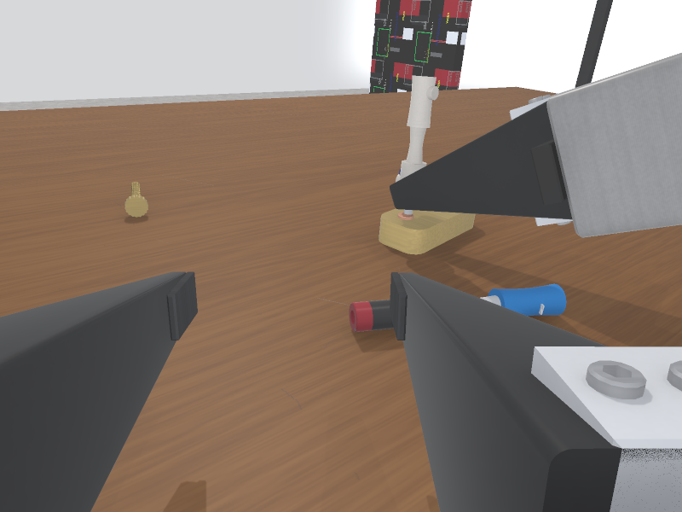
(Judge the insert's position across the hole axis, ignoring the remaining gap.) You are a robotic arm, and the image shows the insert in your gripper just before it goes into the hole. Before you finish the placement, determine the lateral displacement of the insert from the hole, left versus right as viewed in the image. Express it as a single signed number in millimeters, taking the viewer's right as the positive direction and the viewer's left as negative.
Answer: +1 mm
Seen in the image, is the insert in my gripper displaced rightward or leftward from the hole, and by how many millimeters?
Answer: Rightward, 1 mm
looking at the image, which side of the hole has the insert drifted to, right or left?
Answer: right
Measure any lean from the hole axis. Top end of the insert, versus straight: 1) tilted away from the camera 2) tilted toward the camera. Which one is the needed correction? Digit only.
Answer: 2
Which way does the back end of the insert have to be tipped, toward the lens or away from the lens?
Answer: Toward the lens
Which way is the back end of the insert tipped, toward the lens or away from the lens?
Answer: Away from the lens
